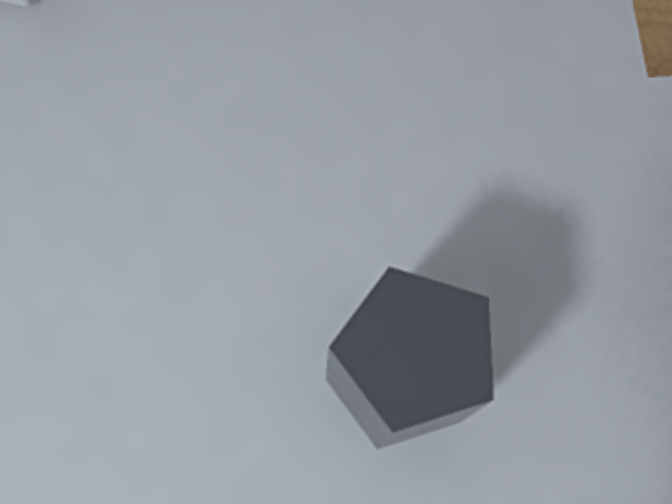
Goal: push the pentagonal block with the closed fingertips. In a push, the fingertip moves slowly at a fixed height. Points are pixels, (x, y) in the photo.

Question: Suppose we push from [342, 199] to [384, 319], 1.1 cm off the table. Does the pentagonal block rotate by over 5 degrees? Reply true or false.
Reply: false
